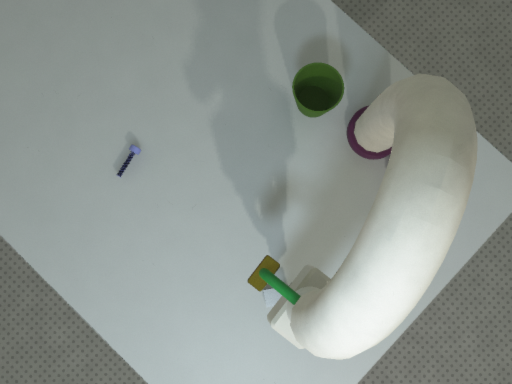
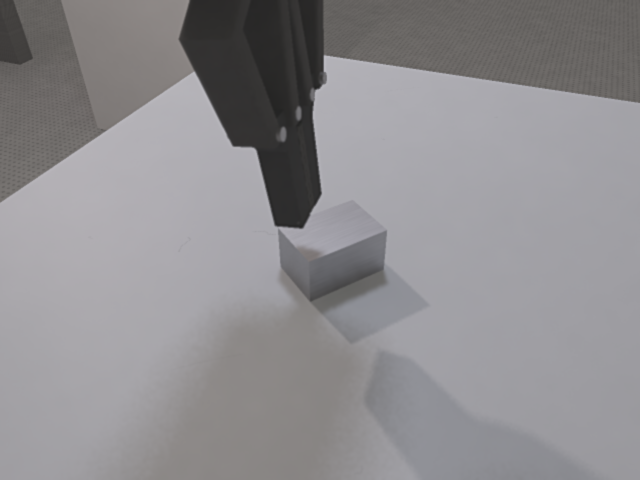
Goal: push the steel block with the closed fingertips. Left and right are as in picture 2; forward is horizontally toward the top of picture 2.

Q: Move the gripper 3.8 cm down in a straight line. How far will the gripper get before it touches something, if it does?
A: About 2.2 cm
